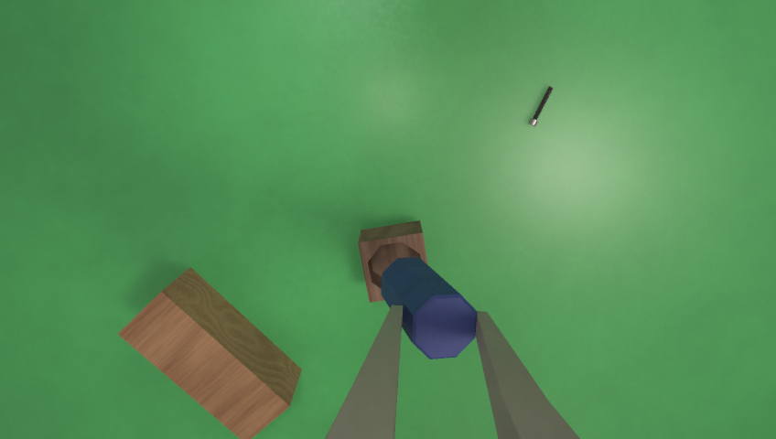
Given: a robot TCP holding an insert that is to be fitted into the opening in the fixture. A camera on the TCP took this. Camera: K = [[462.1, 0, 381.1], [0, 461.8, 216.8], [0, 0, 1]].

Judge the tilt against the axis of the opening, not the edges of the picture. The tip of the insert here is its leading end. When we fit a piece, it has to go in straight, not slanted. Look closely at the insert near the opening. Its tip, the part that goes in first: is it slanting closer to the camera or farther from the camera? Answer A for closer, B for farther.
B
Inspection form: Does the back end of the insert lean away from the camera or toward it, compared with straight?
The back end leans 3° toward the camera.
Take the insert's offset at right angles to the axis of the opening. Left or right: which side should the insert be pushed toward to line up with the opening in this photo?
left
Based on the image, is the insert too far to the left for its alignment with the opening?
No
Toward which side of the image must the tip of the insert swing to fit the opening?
Right
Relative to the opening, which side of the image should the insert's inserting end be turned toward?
Right
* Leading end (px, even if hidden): [406, 282]
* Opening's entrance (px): [395, 268]
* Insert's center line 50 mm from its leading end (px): [439, 320]
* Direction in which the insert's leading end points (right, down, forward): [-0.22, -0.18, 0.96]
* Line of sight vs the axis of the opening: 21 degrees
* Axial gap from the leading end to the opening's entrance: 21.1 mm
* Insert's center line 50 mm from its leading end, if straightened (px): [410, 328]
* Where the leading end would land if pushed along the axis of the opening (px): [405, 267]
